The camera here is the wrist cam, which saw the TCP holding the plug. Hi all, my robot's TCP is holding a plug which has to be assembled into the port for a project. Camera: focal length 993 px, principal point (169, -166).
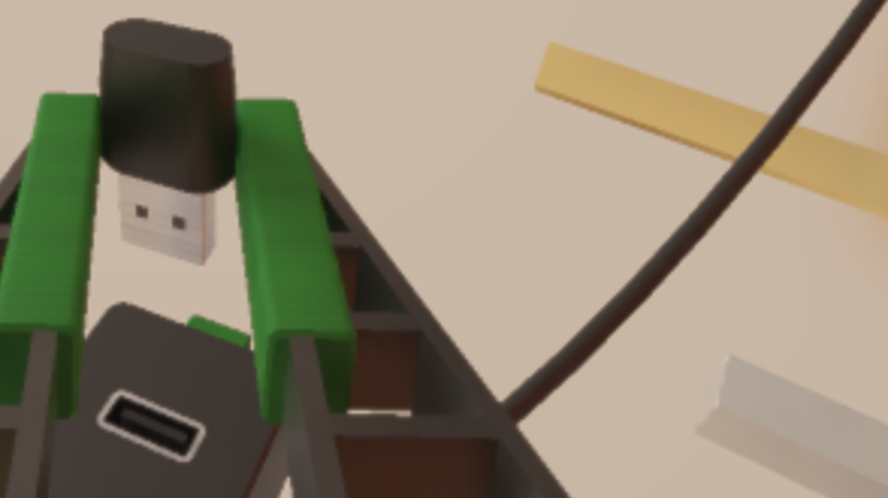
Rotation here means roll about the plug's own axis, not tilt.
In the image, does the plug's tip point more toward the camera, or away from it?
away
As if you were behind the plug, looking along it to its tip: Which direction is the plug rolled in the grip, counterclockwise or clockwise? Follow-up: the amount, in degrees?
26 degrees clockwise
